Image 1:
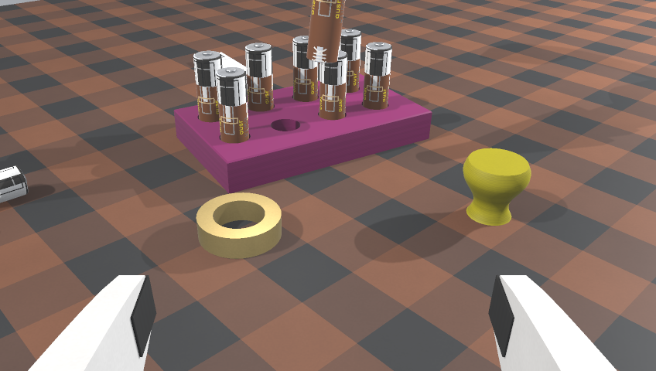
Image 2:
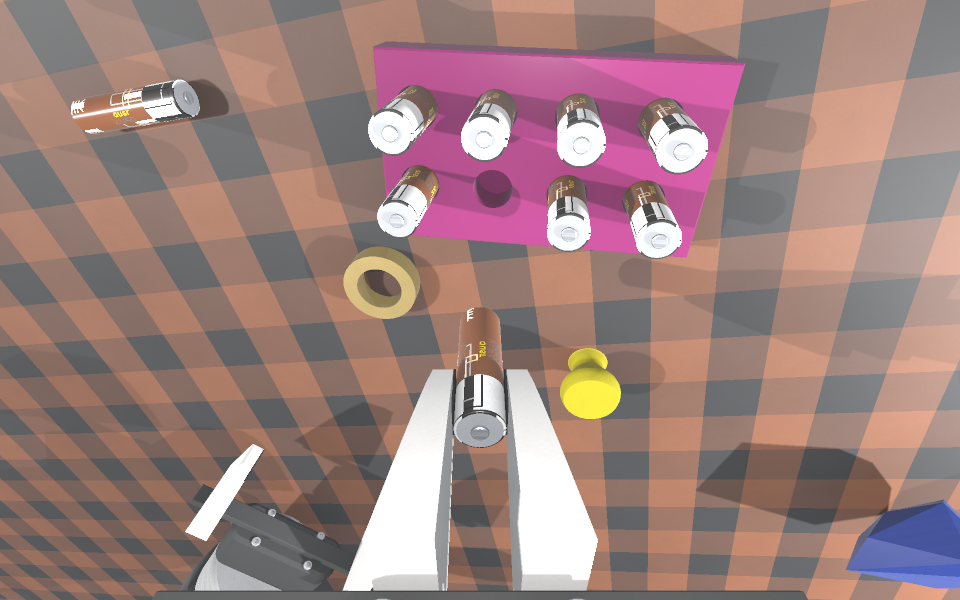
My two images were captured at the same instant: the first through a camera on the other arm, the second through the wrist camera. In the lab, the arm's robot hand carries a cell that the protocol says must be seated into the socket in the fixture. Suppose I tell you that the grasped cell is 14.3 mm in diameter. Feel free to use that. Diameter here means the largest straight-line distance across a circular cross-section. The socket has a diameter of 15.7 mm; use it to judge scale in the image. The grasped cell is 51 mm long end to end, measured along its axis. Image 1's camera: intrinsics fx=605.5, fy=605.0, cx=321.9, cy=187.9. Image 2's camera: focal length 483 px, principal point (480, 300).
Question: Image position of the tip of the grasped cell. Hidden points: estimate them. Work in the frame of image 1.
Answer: (322, 59)
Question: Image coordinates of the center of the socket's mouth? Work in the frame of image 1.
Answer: (285, 124)
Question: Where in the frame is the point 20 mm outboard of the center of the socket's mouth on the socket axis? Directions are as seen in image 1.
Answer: (285, 89)
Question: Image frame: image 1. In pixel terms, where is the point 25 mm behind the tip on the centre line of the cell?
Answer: (328, 2)
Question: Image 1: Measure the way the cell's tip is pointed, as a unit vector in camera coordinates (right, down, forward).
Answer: [-0.11, 0.90, 0.42]
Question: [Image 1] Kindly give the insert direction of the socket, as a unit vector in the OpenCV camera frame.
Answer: [-0.02, 0.86, 0.51]
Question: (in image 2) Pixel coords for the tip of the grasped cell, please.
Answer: (480, 323)
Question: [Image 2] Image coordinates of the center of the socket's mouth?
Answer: (492, 189)
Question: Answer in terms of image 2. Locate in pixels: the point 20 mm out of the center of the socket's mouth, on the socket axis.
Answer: (486, 209)
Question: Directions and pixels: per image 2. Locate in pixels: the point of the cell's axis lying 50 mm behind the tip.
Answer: (480, 431)
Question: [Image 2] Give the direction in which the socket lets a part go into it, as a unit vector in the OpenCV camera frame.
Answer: [0.13, -0.56, 0.82]
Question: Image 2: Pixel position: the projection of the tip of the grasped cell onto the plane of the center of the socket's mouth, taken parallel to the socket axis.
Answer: (493, 261)
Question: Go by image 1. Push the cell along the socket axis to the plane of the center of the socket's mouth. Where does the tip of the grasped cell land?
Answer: (320, 148)
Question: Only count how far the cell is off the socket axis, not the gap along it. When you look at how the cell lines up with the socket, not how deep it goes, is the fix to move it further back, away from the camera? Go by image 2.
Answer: No
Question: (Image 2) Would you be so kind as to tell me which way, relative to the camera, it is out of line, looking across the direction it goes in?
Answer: Away from the camera
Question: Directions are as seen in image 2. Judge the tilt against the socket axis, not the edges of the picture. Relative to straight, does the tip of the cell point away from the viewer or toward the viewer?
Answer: away
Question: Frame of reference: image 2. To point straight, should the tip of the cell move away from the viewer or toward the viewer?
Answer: toward
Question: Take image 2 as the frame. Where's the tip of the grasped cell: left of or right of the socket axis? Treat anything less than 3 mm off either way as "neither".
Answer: right
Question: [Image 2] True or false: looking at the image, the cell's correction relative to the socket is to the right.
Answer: False
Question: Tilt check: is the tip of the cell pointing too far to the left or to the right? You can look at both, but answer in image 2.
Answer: left
